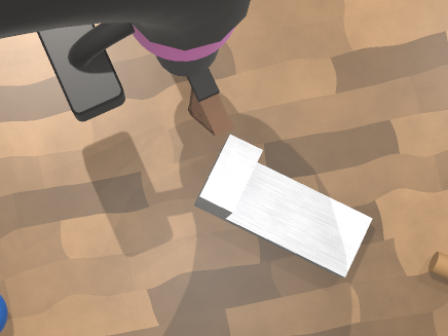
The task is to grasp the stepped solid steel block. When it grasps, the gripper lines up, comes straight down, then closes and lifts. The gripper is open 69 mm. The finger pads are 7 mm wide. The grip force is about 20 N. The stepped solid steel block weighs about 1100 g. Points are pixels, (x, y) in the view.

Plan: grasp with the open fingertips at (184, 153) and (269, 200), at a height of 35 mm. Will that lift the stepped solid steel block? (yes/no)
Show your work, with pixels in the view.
Way in: clear.
The fingers overlap it by 29 mm from their tips.
Width at the pads: 25 mm
Once gripped, the pads press on it head-on.
Weight: about 1100 g
Center of mass: (260, 198), 29 mm horizontally from the middle of where it's gripped
The pads can hold that.
Answer: yes
